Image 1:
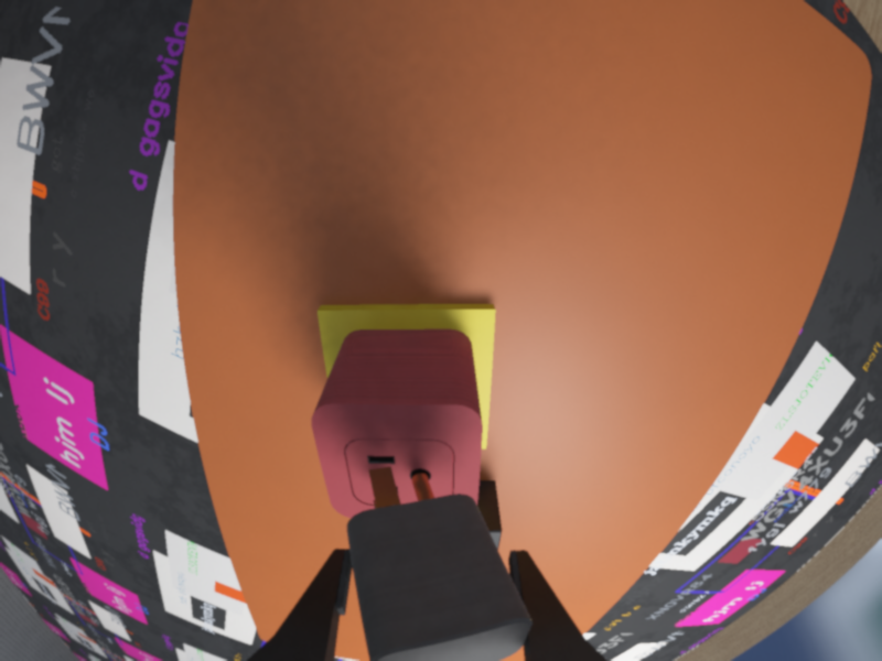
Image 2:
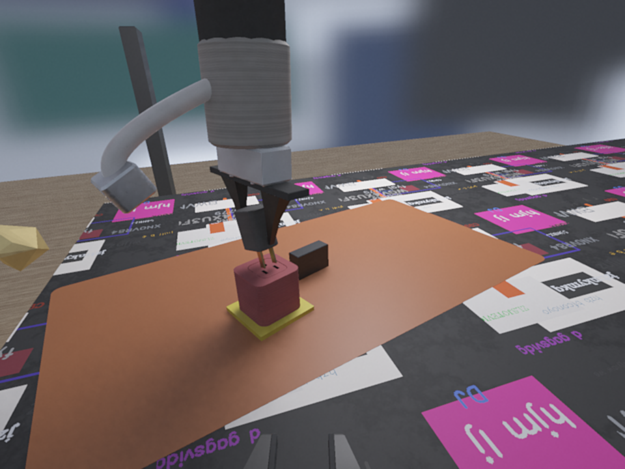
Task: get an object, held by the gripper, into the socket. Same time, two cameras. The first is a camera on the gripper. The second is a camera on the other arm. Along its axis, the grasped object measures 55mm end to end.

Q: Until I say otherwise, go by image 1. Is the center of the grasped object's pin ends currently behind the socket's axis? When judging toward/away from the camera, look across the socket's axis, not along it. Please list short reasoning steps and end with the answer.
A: Image 1: tip at (399, 481), socket at (400, 475)
Image 2: tip at (266, 264), socket at (267, 267)
Let g be the gap along the axis, d the offset away from image 1's camera, and s the offset to the right in image 1
s ≈ -0.2 mm
In image 1 it looks 1.9 mm out along the axis: 0.72 g + 0.69 d = 1.9
In image 2 it looks -0.6 mm across the axis (right is positive): 0.91 d - 0.41 s = -0.6
Solving: g = 3.4 mm, d = -0.7 mm
Final answer: no
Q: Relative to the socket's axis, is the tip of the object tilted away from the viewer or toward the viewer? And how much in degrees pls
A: away, 3 degrees
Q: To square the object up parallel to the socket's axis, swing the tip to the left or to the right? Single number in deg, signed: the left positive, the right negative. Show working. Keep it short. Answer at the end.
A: Tip at (399, 481)
50 mm back along its center line: (447, 637)
If it were straight, that would be at (383, 644)
The difference has a component of 62.1 px to the right
At about 4.77 px/mm, that's 62.1 / 4.77 = 13.0 mm
Its rear end leans asin(13.0 / 50) = 15° that way, so its tip points to the left
Final answer: -15
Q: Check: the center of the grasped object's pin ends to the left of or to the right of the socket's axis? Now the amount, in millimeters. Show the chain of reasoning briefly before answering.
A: Tip at (399, 481), socket at (400, 475)
Gap along the axis ≈ 3.3 mm
Pushed straight in, it lands at (400, 473)
Its miss has a component of 0.5 px to the left
Scale that way ≈ 3.41 px/mm
Offset = 0.5 / 3.41 = 0.1 mm
Final answer: left, 0.1 mm
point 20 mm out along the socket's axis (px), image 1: (395, 529)
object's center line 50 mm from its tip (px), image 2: (252, 213)
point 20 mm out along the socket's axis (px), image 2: (265, 248)
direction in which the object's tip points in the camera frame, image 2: [0.23, 0.94, 0.24]
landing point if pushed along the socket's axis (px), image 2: (266, 267)
